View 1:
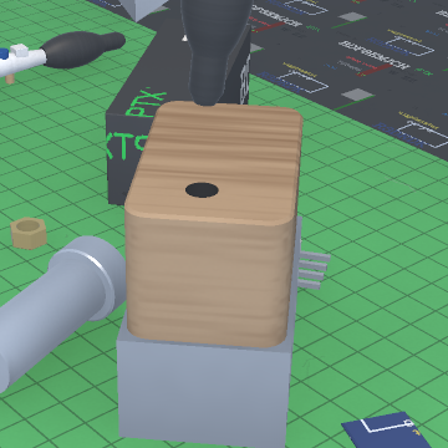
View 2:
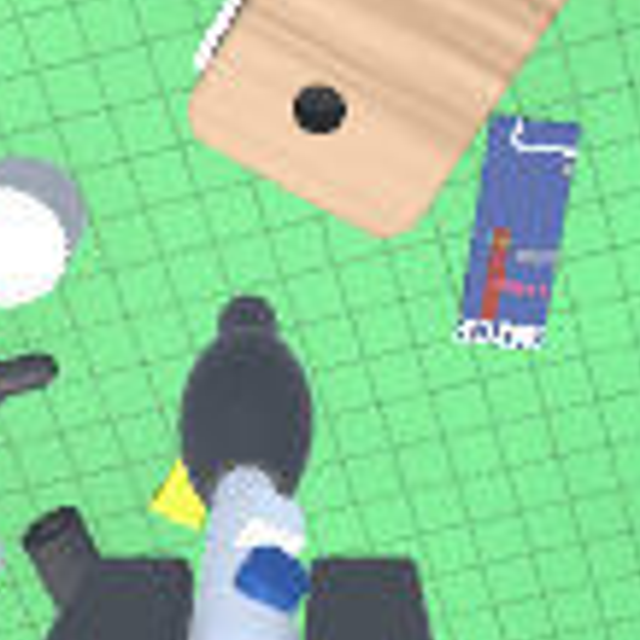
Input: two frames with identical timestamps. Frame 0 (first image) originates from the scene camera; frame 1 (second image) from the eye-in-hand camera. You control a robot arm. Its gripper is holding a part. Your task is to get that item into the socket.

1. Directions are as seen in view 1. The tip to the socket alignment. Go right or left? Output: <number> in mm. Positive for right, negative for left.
0
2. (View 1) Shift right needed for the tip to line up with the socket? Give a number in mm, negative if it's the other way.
0
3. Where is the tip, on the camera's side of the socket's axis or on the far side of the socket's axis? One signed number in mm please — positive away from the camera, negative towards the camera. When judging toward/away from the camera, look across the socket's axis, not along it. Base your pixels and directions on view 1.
-17
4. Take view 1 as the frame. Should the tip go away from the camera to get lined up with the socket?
Yes
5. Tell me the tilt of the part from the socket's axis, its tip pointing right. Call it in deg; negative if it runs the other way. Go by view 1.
-5
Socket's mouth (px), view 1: (201, 189)
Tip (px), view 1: (204, 102)
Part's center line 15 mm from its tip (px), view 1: (213, 24)
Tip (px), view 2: (247, 310)
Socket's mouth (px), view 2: (319, 109)
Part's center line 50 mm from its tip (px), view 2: (244, 614)
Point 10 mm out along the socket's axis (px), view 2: (314, 135)
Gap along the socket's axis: 27 mm
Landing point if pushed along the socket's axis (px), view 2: (269, 215)
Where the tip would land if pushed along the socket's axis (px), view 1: (202, 228)
